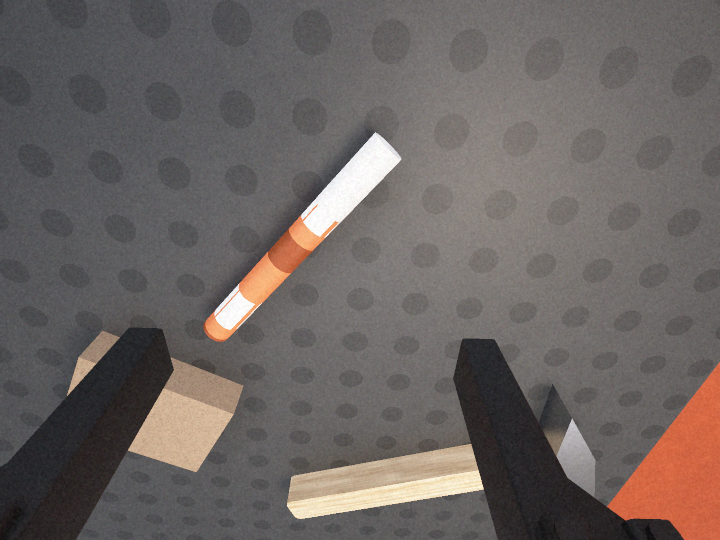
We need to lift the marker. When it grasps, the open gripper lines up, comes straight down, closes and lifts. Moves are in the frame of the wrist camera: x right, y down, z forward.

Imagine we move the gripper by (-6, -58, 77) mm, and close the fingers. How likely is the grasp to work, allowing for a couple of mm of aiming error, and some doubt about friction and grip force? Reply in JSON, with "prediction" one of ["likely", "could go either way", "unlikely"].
{"prediction": "likely"}

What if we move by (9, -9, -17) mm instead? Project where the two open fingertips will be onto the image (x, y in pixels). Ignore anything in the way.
(171, 328) and (515, 339)

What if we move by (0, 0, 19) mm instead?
(198, 338) and (442, 345)
